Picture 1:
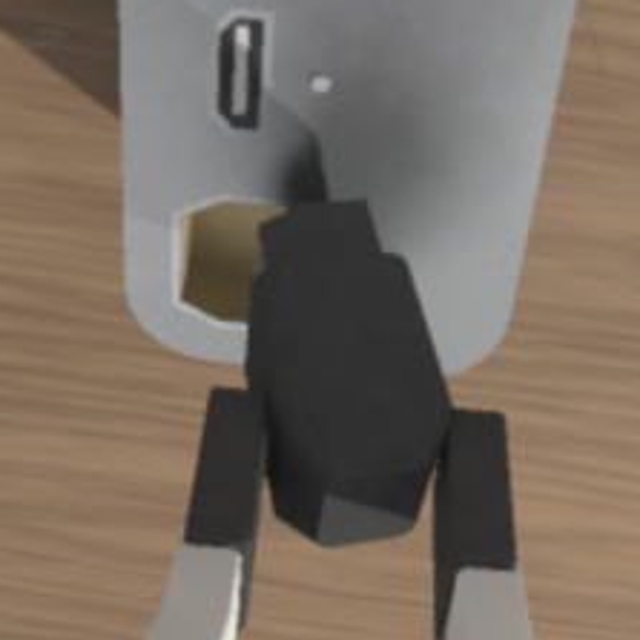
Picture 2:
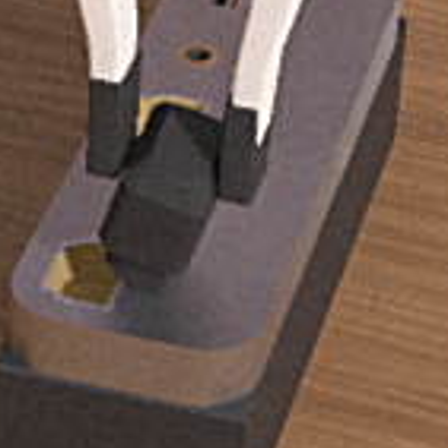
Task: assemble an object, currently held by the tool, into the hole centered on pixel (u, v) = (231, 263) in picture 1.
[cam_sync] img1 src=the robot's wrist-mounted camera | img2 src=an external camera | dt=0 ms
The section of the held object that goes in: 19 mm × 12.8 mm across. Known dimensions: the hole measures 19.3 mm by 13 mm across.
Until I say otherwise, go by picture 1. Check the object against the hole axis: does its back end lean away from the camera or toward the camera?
away
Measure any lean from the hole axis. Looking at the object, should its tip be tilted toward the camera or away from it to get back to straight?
away
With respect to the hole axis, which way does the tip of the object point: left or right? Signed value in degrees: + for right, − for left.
-17
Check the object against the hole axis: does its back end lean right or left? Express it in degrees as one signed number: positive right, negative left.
17
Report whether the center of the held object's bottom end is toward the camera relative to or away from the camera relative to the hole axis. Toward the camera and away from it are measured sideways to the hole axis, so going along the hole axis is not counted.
toward
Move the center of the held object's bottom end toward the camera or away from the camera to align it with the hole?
away
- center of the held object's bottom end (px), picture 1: (306, 253)
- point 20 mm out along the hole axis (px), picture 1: (212, 368)
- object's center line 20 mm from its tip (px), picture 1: (341, 388)
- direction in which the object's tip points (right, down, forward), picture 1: [-0.24, -0.78, 0.59]
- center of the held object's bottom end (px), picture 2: (143, 247)
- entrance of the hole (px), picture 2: (88, 271)
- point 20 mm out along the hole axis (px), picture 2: (92, 188)
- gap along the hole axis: 4 mm
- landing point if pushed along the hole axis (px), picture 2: (142, 263)
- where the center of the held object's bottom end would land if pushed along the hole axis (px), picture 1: (308, 234)
